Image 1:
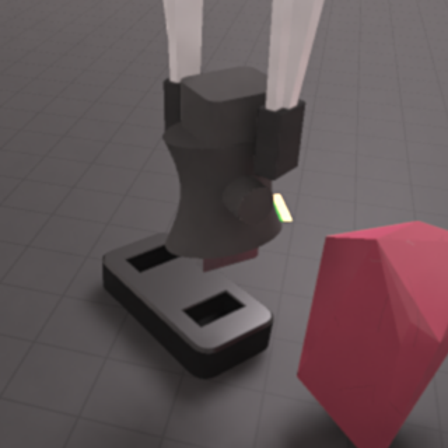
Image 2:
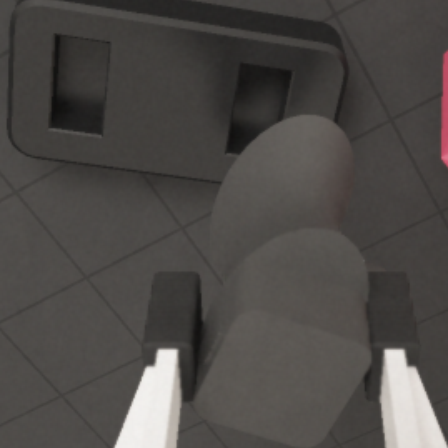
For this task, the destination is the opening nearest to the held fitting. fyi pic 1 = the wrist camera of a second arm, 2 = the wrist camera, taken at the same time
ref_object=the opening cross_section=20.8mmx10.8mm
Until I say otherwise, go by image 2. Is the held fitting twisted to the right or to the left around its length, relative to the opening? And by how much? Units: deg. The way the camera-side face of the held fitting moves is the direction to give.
right, 12°
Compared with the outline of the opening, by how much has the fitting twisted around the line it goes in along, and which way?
Clockwise, 12°.
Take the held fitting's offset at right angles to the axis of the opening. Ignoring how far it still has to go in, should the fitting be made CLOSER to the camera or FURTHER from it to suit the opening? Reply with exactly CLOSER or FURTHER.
CLOSER
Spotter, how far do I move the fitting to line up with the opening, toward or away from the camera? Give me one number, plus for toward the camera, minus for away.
+3 mm
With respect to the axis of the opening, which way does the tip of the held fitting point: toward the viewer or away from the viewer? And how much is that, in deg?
toward, 2°
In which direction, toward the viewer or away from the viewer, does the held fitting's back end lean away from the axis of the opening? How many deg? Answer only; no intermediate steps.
away, 2°
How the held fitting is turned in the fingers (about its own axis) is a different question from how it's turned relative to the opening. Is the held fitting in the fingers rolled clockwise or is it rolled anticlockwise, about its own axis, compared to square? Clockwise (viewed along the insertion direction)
clockwise
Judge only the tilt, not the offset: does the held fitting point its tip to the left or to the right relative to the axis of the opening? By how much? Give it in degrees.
right, 3°
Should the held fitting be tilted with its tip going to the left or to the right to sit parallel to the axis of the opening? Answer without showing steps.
left
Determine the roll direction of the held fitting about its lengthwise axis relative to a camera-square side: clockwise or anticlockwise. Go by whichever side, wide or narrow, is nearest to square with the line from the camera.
clockwise
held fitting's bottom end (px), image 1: (223,257)
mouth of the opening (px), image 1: (214,307)
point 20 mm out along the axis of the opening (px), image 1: (219,264)
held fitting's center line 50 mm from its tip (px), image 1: (229,113)
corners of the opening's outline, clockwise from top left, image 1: (182,310), (226,290), (245,305), (201,326)
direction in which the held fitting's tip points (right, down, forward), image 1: [0.05, 0.79, 0.62]
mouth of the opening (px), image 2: (258,114)
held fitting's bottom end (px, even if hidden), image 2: (280,182)
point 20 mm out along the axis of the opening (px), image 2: (262,157)
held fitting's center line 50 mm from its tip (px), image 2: (280,345)
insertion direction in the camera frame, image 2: [-0.05, -0.59, 0.81]
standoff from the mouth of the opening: 26 mm
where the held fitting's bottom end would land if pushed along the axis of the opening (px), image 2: (274,125)
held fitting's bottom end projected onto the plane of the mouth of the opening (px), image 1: (216,315)
